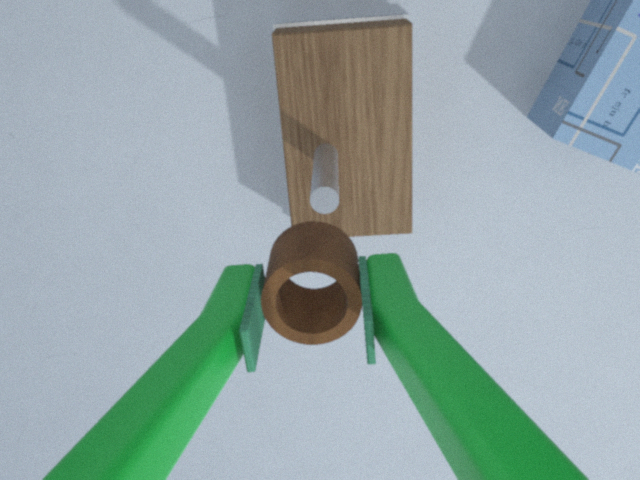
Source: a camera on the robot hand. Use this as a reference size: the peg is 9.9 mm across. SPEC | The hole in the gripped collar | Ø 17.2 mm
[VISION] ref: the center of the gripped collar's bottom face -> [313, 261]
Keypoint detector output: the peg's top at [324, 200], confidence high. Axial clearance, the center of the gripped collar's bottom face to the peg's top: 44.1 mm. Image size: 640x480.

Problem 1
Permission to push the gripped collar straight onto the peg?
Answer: Yes. It's lined up and straight, so slide it straight on.
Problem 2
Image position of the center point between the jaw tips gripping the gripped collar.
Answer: [312, 278]
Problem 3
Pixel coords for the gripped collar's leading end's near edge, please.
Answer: [315, 220]
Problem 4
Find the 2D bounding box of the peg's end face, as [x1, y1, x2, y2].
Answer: [310, 186, 339, 213]
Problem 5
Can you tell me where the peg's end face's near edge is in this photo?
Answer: [325, 186]
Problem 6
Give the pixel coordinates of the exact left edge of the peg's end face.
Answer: [310, 199]
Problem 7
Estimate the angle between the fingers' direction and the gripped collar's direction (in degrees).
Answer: 0
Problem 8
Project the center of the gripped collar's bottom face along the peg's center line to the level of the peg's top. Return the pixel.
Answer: [317, 199]
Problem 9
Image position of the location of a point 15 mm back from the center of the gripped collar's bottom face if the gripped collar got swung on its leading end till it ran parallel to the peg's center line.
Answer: [312, 290]
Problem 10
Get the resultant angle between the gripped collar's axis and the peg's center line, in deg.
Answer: 0
